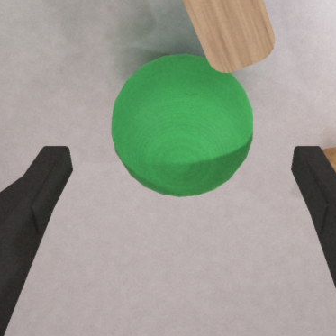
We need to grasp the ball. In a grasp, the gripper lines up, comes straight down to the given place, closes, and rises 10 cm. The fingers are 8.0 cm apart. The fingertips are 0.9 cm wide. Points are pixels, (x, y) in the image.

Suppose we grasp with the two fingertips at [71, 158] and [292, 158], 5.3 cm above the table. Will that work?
No
